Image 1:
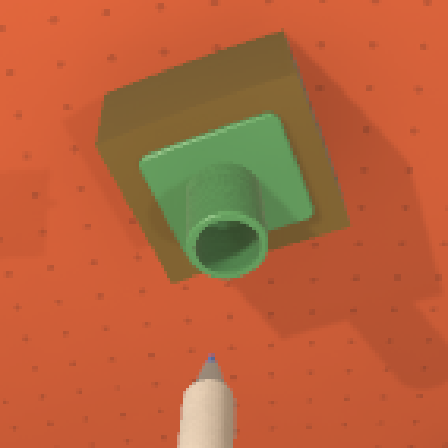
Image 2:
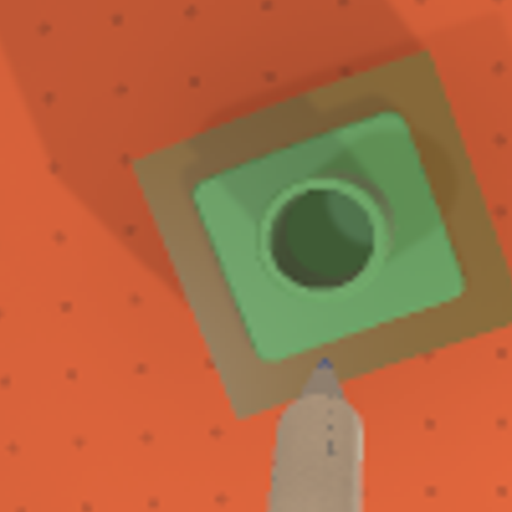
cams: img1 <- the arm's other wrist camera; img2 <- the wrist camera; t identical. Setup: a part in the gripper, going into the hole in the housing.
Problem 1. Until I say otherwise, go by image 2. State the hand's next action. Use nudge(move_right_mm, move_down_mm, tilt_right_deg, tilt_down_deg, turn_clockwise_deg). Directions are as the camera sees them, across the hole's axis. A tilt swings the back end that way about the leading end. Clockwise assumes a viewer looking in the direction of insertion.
nudge(-5.3, -10.7, -3, -15, 0)
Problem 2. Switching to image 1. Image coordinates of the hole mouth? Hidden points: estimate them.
(227, 247)
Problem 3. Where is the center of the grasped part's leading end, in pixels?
(211, 356)
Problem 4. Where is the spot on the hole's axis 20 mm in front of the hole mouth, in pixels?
(231, 292)
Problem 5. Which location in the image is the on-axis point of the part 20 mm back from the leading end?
(208, 404)
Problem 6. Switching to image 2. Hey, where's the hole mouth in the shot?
(321, 239)
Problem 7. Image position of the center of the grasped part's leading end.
(324, 360)
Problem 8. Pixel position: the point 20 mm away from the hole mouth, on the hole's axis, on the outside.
(308, 249)
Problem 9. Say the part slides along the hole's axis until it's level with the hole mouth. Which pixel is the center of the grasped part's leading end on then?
(357, 304)
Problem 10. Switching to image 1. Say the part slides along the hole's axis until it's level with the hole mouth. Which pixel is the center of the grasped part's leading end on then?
(204, 212)
